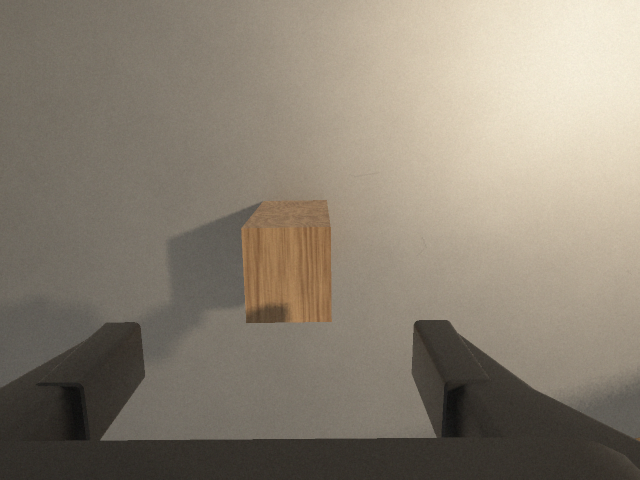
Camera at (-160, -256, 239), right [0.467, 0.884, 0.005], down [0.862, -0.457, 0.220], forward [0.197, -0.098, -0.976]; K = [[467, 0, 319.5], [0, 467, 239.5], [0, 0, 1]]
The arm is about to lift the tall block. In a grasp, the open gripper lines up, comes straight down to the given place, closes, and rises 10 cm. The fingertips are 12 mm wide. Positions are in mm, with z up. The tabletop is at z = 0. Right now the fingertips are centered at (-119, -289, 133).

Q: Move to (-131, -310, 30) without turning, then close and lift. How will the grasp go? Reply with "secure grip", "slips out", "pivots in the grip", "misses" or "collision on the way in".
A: collision on the way in

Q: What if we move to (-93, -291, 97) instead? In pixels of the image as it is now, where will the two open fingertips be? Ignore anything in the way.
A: (219, 368) and (417, 366)

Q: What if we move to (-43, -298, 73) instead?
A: (280, 446) and (442, 444)
